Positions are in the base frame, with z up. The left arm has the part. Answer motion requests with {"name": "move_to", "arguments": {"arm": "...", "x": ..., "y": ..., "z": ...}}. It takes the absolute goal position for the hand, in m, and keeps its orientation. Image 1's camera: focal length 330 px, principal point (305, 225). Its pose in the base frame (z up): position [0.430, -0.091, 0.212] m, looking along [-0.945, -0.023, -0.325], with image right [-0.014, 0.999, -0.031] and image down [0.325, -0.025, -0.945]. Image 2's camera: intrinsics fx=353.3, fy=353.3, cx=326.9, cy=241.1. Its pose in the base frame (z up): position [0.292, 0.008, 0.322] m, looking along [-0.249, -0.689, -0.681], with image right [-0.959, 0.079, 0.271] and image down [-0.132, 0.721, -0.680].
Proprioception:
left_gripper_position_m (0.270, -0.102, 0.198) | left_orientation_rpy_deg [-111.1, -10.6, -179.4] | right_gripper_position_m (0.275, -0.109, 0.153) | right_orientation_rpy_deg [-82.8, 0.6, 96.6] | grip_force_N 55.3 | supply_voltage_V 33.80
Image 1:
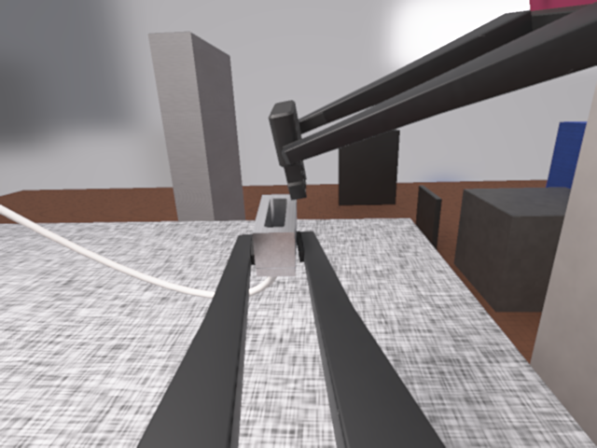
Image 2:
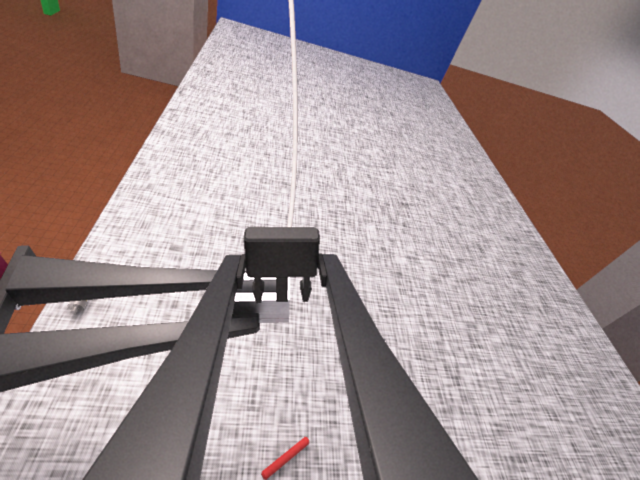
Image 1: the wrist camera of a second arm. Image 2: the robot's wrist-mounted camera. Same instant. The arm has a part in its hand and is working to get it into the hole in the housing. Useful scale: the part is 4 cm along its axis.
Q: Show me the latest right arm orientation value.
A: [-82.8, 0.6, 96.6]

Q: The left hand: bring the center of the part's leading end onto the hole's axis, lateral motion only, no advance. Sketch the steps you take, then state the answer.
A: Now at (0.270, -0.102, 0.198)
Move by (0.016, -0.010, -0.003)
x: 0.270 + 0.016 = 0.286
y: -0.102 - 0.010 = -0.112
z: 0.198 - 0.003 = 0.195
=> {"name": "move_to", "arguments": {"arm": "left", "x": 0.286, "y": -0.112, "z": 0.195}}

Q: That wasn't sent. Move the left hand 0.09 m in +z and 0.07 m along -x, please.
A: {"name": "move_to", "arguments": {"arm": "left", "x": 0.200, "y": -0.102, "z": 0.288}}
